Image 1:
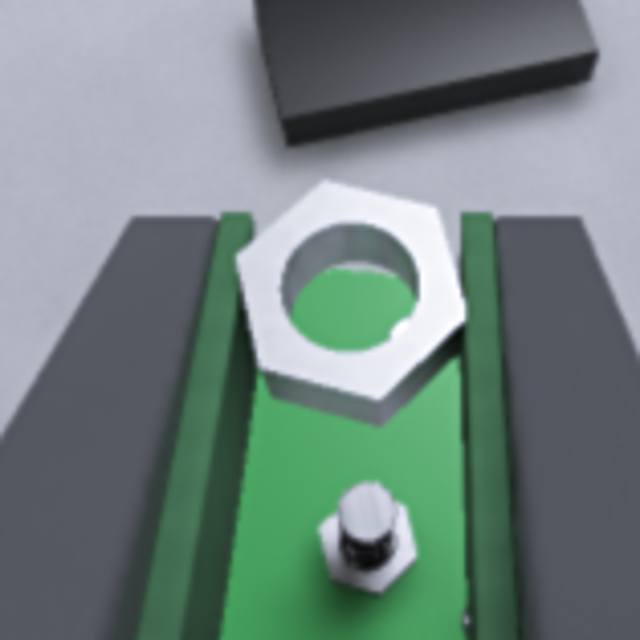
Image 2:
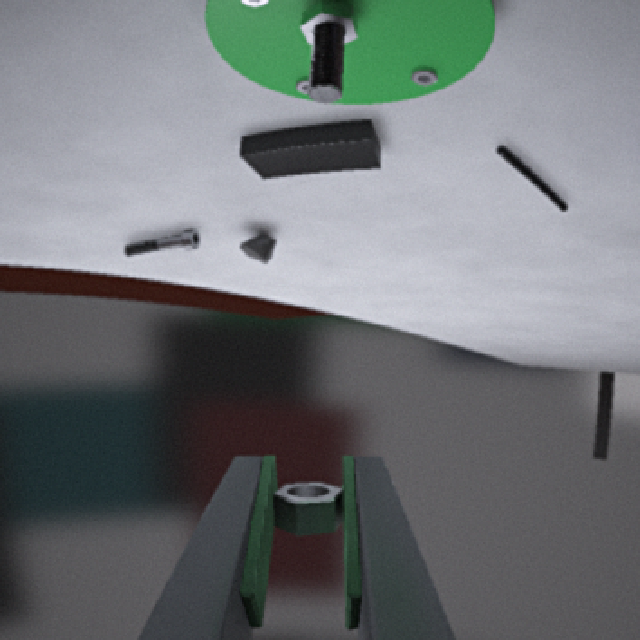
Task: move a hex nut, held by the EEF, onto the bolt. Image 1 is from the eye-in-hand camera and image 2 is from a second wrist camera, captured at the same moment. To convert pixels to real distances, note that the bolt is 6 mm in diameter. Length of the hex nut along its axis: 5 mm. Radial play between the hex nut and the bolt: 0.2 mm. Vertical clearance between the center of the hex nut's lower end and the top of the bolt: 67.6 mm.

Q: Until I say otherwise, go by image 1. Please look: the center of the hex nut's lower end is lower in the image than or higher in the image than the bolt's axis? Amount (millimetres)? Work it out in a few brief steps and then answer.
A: Leading end at x=355, y=323, bolt at x=367, y=511
Gap along the axis ≈ 67.6 mm
Pushed straight on, it lands at x=364, y=547
Its miss has a component of 35.7 px down in the image
Scale that way ≈ 10.52 px/mm
Offset = 35.7 / 10.52 = 3.4 mm
=> lower, 3.4 mm
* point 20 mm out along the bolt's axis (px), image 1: x=366, y=466
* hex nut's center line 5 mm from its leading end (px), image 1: x=350, y=286
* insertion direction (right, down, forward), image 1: [-0.04, 0.42, 0.91]
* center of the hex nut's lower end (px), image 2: x=308, y=491
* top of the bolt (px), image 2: x=325, y=95
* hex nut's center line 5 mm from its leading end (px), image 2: x=309, y=522
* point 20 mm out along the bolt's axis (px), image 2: x=319, y=189
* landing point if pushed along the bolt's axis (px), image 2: x=326, y=84
